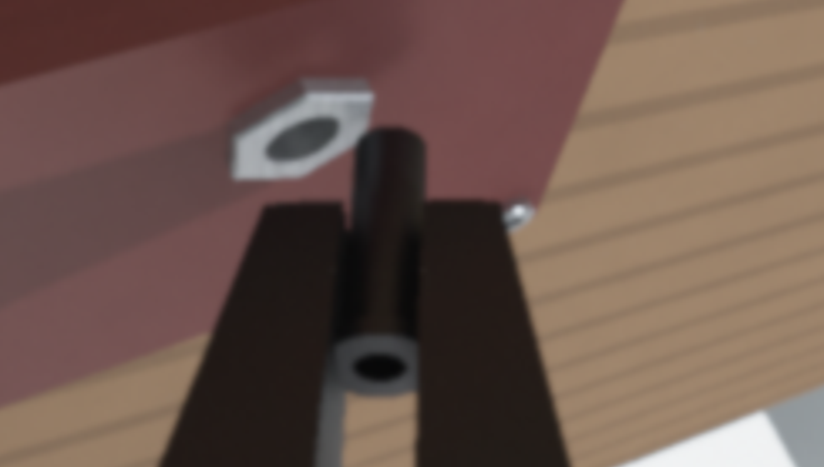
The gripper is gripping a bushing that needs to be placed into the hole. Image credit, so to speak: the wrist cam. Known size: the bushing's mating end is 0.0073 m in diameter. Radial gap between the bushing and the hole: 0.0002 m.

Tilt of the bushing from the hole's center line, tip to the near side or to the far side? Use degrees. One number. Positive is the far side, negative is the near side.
19

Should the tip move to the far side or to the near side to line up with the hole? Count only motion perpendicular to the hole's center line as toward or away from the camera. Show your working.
Tip at [390, 149], hole at [303, 139]
Gap along the axis ≈ 3.6 mm
Pushed straight in, it lands at [377, 119]
Its miss has a component of 11.8 px to the far side
Scale that way ≈ 4.39 px/mm
Offset = 11.8 / 4.39 = 2.7 mm
Answer: near side

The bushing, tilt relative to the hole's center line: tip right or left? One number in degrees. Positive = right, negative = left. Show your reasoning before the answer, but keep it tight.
Tip at [390, 149]
20 mm back along its center line: [382, 320]
If it were straight, that would be at [472, 327]
The difference has a component of 79.8 px left
At about 11.14 px/mm, that's 79.8 / 11.14 = 7.2 mm
Its tail end leans asin(7.2 / 20) = 21° that way, so its tip points right
Answer: 21

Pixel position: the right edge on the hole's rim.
[340, 123]

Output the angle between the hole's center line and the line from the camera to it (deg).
64 deg

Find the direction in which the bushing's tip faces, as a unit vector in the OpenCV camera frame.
[-0.04, -0.69, 0.73]

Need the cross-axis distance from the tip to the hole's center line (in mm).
7.8 mm
